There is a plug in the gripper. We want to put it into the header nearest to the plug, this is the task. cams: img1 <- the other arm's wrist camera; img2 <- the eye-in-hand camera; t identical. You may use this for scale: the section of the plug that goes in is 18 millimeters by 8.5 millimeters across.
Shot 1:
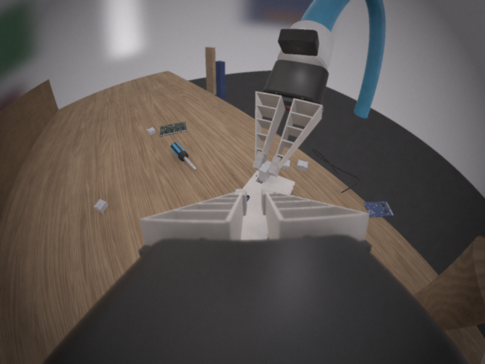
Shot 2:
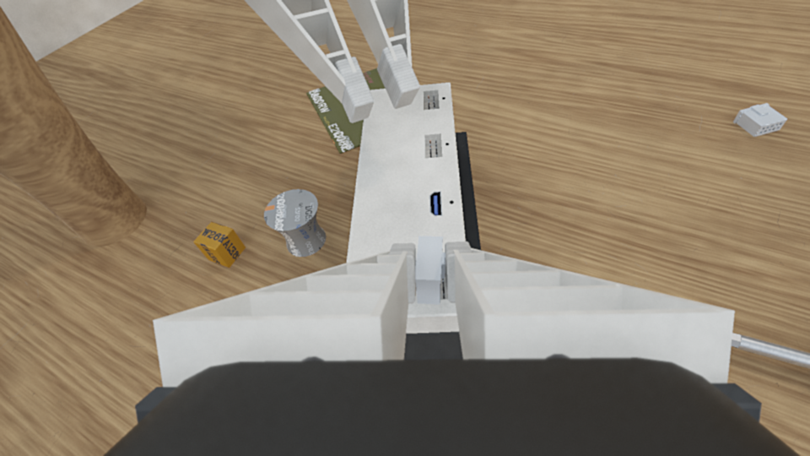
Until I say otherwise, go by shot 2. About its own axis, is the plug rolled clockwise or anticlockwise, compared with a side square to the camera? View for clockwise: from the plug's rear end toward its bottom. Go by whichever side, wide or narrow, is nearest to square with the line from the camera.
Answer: Clockwise

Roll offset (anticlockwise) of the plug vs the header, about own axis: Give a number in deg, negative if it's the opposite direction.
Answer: -5

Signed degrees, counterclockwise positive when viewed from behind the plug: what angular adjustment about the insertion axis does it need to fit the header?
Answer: +5

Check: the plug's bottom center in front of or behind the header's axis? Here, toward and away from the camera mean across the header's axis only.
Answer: In front

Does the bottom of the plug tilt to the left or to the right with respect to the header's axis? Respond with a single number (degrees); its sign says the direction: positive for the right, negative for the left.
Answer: -3

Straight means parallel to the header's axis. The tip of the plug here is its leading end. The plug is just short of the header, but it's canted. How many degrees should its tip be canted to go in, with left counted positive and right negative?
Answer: -3°

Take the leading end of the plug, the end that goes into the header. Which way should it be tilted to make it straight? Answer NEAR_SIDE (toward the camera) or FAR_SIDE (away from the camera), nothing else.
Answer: FAR_SIDE

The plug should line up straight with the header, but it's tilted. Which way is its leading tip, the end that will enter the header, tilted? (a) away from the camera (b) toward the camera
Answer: b
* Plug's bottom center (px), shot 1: (265,176)
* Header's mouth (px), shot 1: (261,178)
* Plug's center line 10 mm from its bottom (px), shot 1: (265,170)
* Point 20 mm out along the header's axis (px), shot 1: (263,165)
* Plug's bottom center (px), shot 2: (430,284)
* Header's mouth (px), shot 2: (439,279)
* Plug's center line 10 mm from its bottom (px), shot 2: (429,269)
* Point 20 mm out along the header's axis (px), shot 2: (436,249)
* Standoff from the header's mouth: 1.2 mm
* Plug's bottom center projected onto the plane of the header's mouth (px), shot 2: (430,285)
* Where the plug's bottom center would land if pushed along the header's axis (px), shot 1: (265,177)
